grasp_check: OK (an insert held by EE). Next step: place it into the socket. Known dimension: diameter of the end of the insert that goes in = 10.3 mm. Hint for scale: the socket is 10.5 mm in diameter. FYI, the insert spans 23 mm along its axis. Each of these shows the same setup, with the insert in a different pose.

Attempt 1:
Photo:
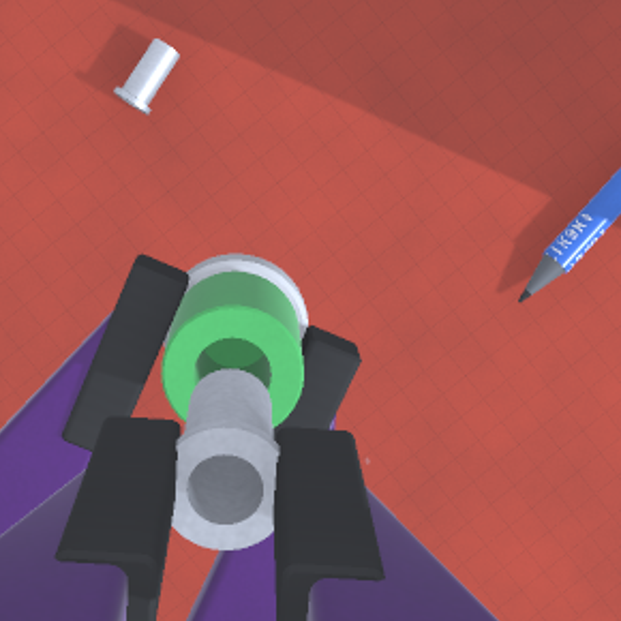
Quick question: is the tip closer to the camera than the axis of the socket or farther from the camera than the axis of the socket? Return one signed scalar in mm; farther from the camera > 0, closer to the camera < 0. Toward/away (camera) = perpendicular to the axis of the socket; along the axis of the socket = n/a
0
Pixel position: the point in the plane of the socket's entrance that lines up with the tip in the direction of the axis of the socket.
[232, 374]

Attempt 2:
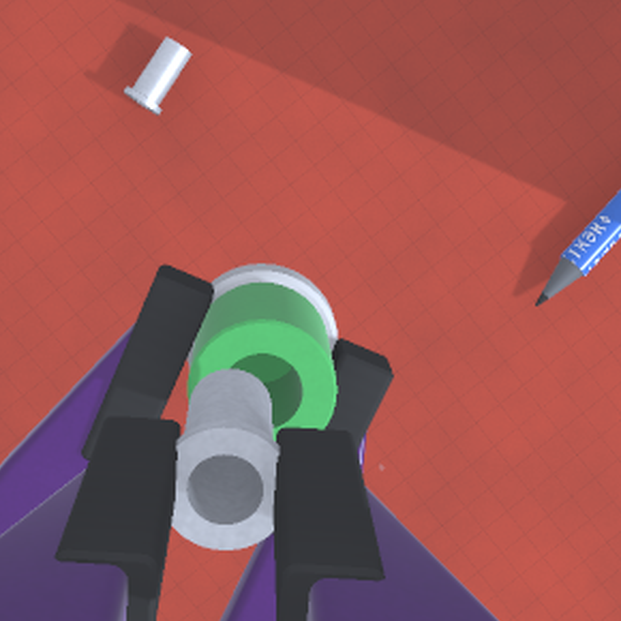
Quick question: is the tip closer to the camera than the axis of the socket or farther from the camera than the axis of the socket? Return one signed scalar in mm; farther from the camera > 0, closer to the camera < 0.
0
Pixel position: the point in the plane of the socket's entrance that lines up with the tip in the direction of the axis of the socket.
[231, 392]

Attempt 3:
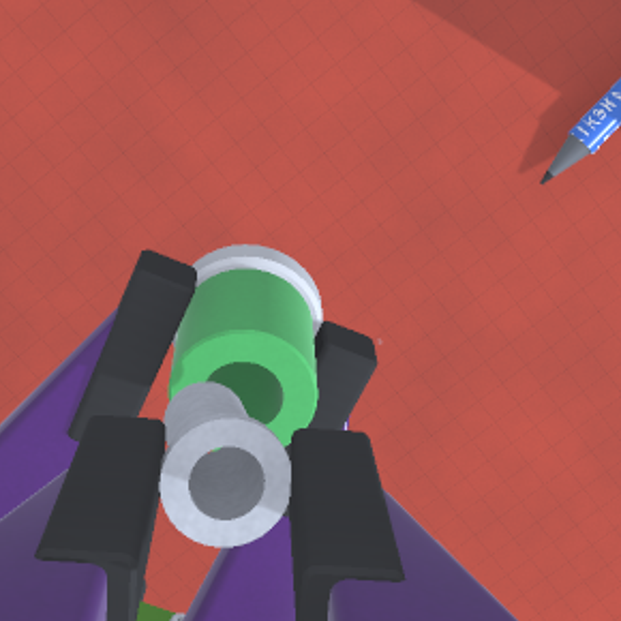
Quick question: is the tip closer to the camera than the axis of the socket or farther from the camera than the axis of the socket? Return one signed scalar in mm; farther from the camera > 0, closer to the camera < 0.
0
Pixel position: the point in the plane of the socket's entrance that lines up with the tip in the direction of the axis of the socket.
[207, 397]

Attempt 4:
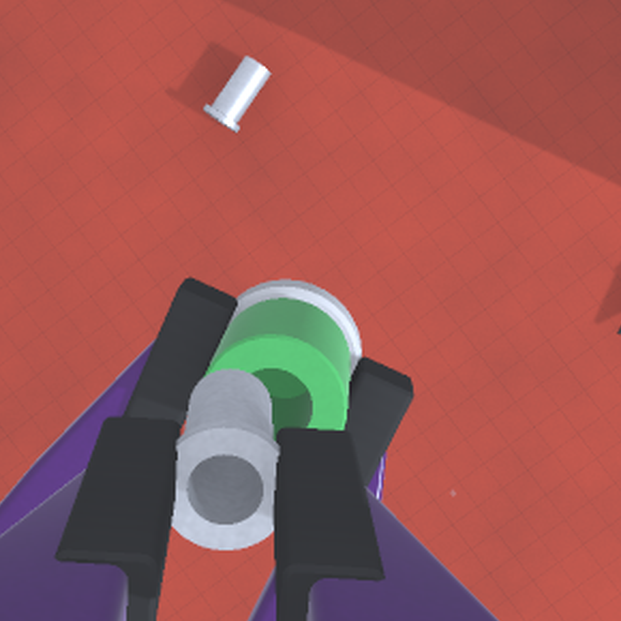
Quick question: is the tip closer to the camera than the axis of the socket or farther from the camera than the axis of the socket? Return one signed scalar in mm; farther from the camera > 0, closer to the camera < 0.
-1
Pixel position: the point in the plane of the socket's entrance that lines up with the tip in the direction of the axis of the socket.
[236, 391]

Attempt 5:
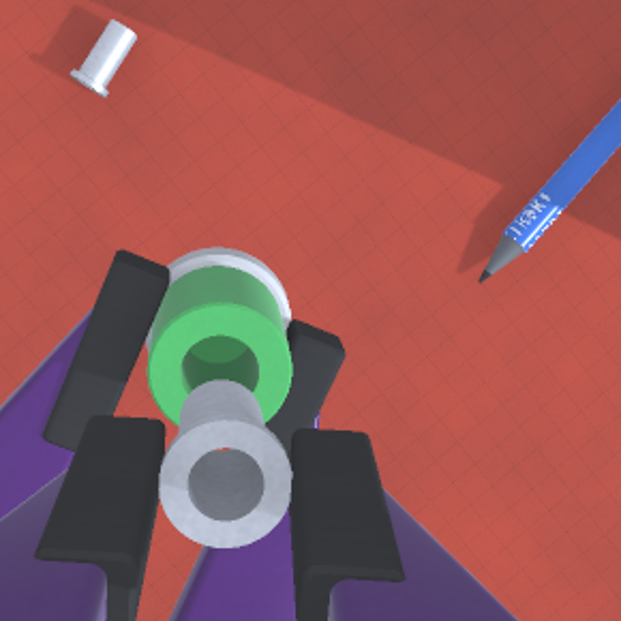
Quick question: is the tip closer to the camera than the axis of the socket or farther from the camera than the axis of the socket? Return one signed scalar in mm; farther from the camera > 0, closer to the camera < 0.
2
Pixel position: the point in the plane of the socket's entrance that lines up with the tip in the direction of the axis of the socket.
[219, 389]

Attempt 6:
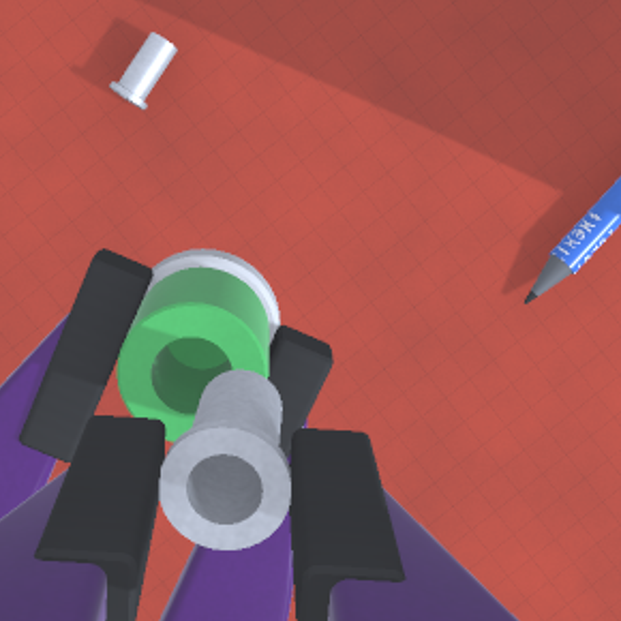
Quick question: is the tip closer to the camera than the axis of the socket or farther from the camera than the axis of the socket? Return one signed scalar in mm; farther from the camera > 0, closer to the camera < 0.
2
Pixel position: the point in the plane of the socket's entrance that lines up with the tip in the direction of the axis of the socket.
[242, 396]

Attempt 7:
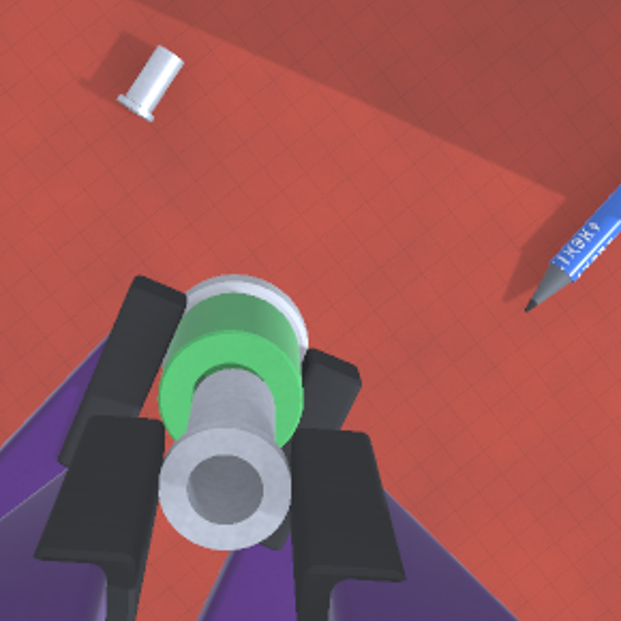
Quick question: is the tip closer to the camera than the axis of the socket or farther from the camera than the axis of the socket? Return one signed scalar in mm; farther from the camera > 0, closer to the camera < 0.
-2
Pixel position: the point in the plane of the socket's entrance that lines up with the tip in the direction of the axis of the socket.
[235, 383]

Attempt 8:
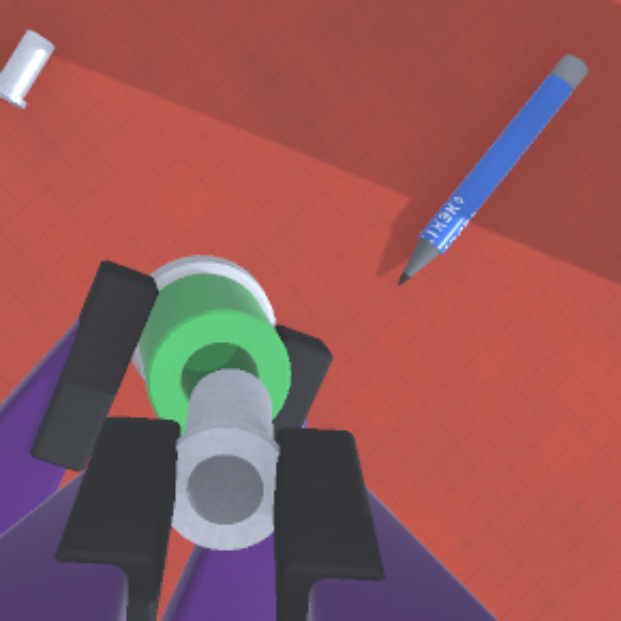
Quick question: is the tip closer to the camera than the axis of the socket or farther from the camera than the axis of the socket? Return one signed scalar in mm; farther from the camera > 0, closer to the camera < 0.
0
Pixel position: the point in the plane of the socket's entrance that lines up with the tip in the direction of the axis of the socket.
[219, 379]
